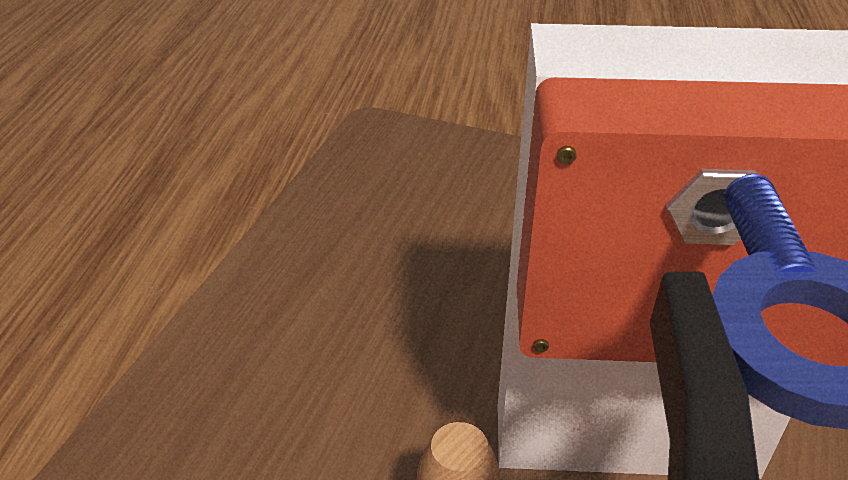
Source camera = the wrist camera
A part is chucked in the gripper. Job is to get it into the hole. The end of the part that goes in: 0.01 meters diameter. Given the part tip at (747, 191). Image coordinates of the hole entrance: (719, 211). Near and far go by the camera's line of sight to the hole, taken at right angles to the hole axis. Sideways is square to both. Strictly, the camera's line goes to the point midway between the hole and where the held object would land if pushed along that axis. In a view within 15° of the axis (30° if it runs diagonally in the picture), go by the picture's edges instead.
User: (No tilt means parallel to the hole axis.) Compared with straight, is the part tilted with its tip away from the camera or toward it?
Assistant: It's tilted with its tip toward the camera.

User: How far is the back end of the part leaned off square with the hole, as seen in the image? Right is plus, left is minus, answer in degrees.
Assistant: 2°

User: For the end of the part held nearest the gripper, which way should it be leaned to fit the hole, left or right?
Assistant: left

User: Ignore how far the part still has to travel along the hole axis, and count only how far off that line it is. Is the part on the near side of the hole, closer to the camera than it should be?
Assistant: Yes

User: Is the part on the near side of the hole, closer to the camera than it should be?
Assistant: Yes

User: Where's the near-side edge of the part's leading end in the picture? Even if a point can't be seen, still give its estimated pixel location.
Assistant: (741, 175)

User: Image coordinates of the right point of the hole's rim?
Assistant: (743, 203)

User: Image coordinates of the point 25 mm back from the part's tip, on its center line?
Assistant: (788, 277)

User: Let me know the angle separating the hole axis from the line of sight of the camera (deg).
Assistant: 41

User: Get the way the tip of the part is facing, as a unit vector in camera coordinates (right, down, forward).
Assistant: [0.00, -0.67, 0.74]

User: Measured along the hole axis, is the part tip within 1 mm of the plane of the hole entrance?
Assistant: no

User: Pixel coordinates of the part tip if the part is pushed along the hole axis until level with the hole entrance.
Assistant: (740, 173)
